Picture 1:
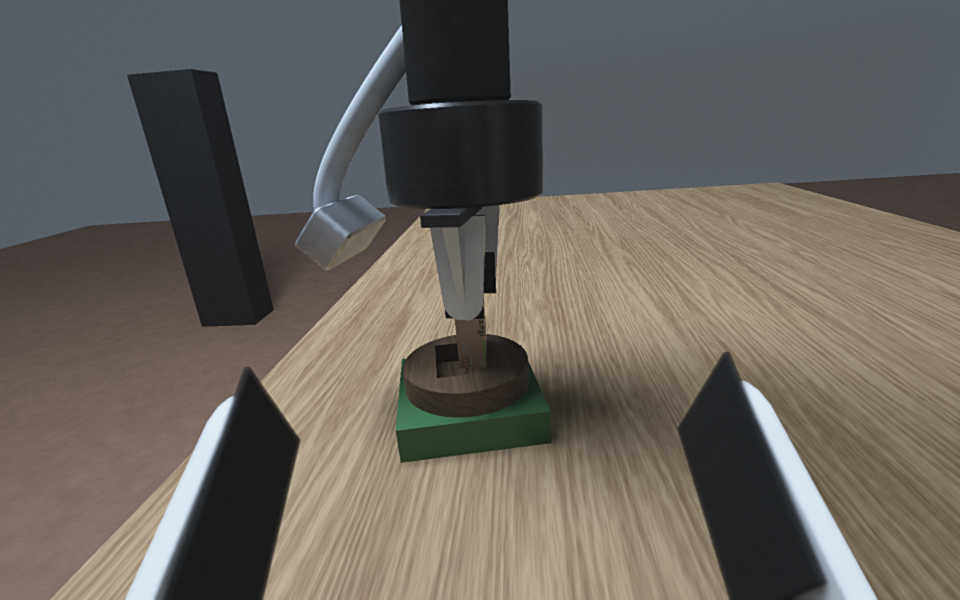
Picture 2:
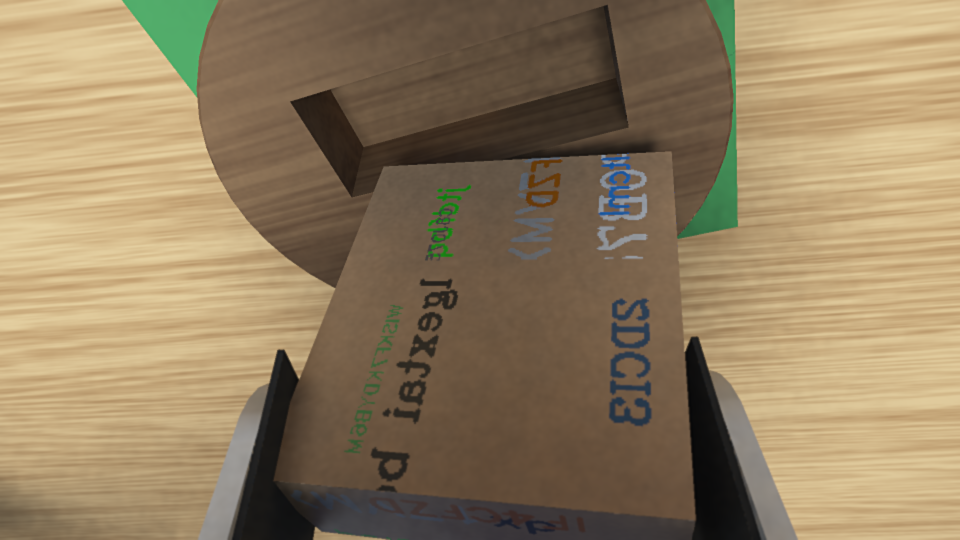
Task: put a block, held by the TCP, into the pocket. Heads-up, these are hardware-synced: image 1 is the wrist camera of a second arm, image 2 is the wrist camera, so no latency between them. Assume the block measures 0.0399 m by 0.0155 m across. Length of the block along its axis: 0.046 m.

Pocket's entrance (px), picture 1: [450, 359]
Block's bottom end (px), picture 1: [473, 347]
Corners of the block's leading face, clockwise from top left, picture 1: [462, 330], [486, 329], [486, 367], [459, 368]
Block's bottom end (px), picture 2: [526, 200]
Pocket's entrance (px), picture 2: [461, 114]
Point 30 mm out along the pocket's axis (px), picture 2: [451, 284]
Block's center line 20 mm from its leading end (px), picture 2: [509, 310]
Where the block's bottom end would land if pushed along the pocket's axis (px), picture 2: [525, 186]
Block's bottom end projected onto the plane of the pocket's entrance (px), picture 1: [474, 352]
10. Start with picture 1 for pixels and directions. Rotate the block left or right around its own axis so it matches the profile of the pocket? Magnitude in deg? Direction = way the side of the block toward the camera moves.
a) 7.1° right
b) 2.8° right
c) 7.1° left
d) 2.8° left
a
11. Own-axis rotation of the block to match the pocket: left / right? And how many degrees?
7.1° right
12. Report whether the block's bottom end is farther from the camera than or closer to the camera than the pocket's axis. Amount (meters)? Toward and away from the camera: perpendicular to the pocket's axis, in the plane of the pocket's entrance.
0.005 m farther
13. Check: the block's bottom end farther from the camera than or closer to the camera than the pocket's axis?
Farther
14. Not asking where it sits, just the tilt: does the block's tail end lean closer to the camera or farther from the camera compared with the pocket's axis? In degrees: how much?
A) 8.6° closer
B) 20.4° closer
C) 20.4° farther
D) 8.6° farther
A
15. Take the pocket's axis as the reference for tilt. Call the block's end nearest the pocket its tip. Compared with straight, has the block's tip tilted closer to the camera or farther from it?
Farther from the camera.
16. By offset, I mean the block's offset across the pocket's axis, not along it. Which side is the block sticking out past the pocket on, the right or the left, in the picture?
right
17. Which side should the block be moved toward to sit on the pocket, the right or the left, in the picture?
left
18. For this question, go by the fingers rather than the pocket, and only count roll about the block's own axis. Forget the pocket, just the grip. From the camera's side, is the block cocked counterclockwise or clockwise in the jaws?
counterclockwise
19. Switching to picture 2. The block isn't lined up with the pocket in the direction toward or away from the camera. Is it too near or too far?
Too far
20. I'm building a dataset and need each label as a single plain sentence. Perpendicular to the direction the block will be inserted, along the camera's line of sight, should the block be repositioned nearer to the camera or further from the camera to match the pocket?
It should be repositioned nearer to the camera.
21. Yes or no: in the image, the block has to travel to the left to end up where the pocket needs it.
Yes
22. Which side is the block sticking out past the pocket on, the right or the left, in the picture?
right
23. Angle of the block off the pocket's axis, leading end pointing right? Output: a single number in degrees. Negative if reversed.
+8.3
